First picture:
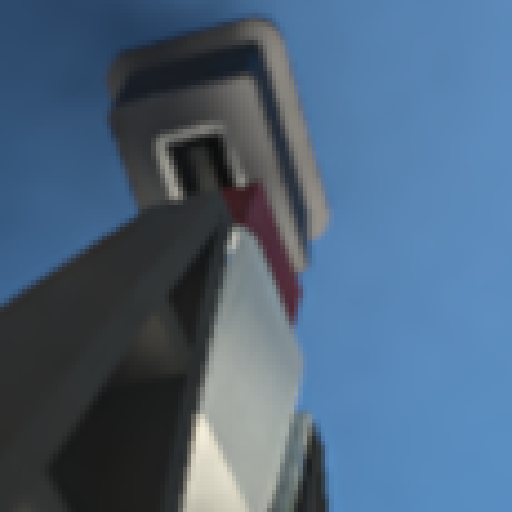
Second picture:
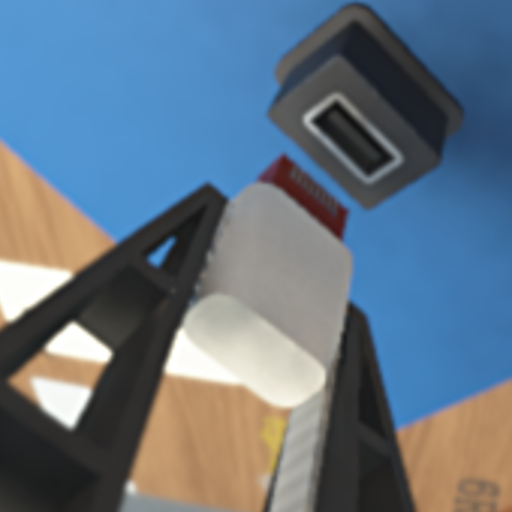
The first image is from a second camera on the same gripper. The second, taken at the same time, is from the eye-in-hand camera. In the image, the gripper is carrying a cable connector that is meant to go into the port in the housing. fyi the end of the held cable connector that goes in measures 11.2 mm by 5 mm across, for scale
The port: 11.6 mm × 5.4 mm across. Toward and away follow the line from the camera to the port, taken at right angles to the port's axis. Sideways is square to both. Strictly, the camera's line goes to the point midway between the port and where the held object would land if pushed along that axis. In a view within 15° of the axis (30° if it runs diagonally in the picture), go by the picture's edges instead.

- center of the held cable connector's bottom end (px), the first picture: [256, 242]
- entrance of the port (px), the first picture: [209, 193]
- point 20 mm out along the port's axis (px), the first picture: [189, 293]
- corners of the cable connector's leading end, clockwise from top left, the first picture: [206, 191], [261, 178], [304, 290], [251, 302]
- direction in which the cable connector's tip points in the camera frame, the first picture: [0.00, -0.55, 0.84]
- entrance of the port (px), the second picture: [353, 139]
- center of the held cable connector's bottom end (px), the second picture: [303, 193]
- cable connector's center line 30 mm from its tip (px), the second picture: [255, 349]
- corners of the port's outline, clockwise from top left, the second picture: [308, 120], [337, 98], [397, 158], [367, 178]
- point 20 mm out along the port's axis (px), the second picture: [319, 235]
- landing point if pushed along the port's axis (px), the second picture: [321, 149]
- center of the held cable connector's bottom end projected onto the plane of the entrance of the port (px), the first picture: [261, 196]
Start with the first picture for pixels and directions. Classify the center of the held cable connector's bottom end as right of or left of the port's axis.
right
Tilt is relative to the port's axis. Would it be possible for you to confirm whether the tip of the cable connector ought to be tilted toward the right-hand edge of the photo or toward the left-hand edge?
It ought to be tilted toward the left-hand edge.
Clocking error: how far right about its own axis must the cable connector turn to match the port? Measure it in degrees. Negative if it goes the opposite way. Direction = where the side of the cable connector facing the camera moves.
3
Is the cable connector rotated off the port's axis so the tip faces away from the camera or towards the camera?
towards
